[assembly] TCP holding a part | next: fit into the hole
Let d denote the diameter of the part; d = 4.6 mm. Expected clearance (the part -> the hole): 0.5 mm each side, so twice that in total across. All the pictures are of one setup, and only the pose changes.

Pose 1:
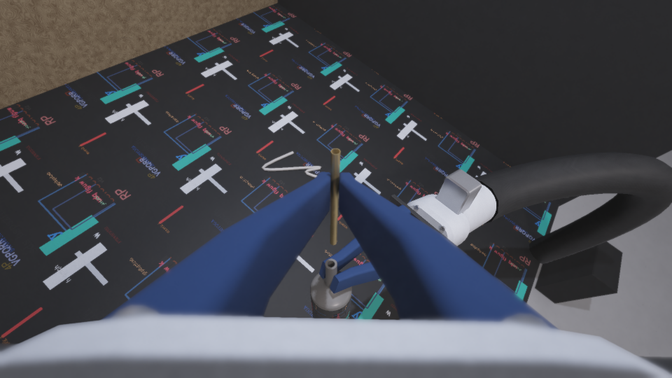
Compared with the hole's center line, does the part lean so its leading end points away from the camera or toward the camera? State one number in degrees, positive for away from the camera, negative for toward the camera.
2
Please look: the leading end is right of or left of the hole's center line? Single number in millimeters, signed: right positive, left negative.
1.5
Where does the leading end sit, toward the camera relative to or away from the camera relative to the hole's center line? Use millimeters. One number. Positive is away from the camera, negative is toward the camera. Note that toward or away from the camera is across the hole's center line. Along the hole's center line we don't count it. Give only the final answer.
-0.9
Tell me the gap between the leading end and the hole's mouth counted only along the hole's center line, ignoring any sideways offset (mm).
29.8

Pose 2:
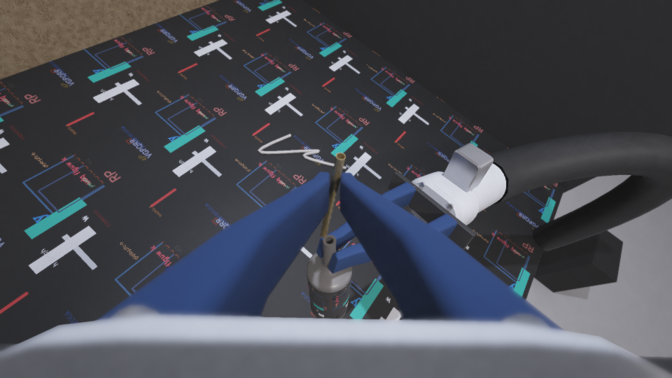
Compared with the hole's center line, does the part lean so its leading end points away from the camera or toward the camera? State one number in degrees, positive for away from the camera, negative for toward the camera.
7
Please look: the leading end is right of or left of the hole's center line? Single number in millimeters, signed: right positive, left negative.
-4.0
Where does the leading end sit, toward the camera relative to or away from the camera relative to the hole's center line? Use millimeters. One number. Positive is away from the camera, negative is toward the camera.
4.6
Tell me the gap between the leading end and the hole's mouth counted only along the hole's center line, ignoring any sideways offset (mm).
0.5
